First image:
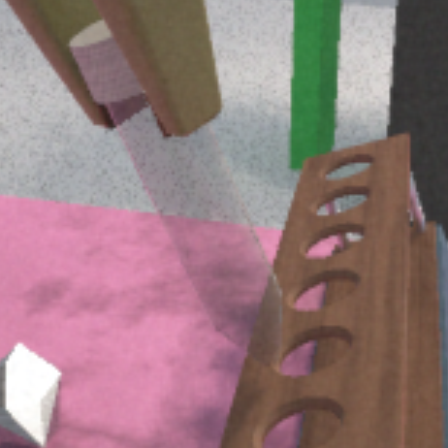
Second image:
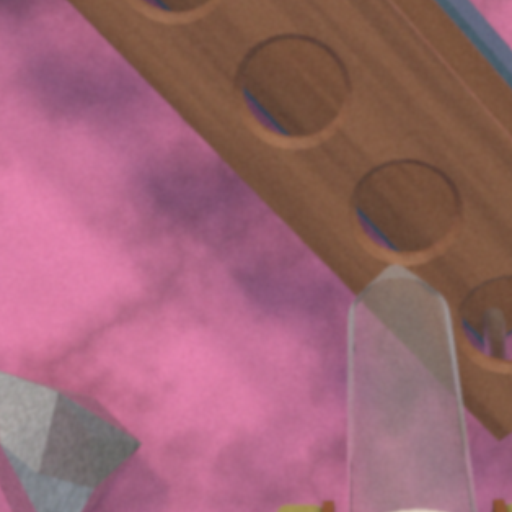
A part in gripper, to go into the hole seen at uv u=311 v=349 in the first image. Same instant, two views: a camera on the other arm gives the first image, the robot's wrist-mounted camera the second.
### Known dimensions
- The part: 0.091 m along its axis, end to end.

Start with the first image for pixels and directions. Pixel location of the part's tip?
(270, 360)

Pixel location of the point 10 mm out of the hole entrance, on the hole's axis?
(299, 317)

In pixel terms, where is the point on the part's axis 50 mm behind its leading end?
(192, 190)

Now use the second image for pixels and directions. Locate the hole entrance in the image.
(405, 213)

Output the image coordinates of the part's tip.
(395, 274)

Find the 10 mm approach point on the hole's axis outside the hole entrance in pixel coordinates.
(404, 234)

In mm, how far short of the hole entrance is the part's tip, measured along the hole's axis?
4.0 mm

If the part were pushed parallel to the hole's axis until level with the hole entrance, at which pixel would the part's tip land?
(396, 266)

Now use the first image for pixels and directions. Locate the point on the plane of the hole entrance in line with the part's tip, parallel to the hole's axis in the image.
(276, 372)

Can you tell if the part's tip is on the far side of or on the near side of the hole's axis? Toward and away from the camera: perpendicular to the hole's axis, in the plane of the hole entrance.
near side

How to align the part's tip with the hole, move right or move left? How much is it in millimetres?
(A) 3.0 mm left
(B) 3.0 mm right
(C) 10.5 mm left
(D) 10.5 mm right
D

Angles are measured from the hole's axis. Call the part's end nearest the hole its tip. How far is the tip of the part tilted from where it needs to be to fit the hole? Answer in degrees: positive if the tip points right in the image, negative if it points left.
+2°

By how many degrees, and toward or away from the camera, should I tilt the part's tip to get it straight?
5 degrees, toward the camera.

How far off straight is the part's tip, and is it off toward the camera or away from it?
5°, away from the camera

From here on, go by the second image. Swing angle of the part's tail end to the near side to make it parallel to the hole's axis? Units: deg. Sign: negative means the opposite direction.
4
